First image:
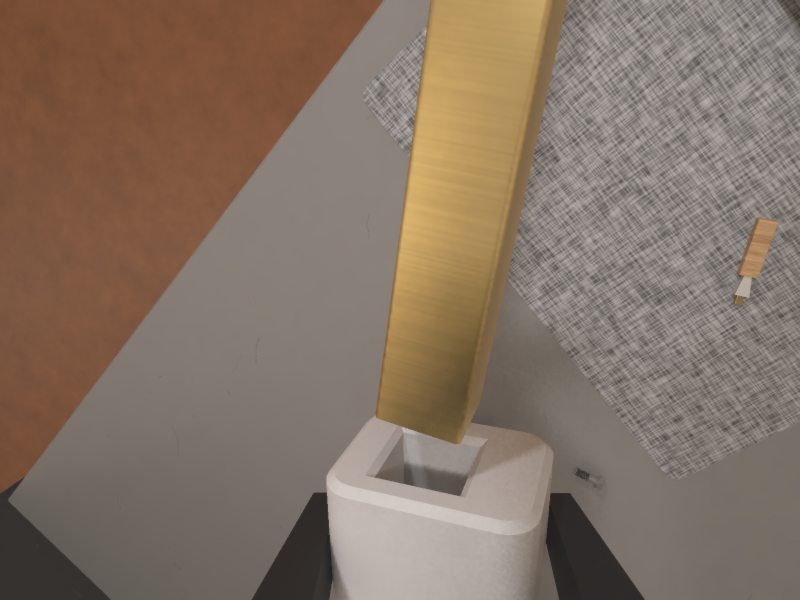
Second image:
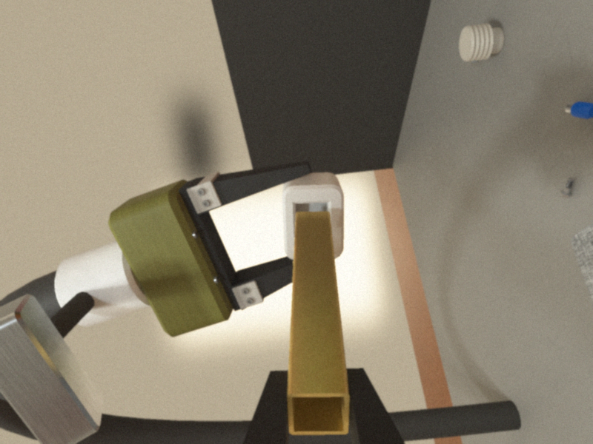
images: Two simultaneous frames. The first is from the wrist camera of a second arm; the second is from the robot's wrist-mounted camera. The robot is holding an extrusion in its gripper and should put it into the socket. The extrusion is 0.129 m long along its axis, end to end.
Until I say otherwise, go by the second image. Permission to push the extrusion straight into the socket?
No. Tilt the extrusion's back end 2.5 deg to the right and 8.9 deg nearer to the camera, pivoting on its tip. Then guide it straight in.

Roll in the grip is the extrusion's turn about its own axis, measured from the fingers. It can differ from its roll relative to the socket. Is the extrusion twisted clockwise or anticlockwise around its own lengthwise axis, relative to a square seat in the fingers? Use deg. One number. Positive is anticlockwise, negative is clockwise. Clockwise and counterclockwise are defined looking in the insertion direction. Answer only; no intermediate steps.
0.1
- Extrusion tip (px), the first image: (429, 407)
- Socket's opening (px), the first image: (429, 456)
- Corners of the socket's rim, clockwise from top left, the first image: (403, 427), (480, 441), (459, 491), (373, 472)
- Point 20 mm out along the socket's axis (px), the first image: (429, 381)
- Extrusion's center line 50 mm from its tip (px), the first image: (466, 197)
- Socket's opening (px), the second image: (312, 219)
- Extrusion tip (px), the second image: (313, 226)
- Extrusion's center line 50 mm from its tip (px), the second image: (314, 275)
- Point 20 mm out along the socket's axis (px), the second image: (313, 230)
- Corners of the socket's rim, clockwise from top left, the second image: (295, 204), (328, 203), (328, 234), (296, 235)
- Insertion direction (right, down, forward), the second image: [0.00, -0.32, 0.95]
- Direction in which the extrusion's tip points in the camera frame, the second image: [0.02, -0.47, 0.88]
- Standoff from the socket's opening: 13 mm
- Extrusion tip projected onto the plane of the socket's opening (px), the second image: (312, 219)
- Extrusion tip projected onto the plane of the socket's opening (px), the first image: (429, 456)
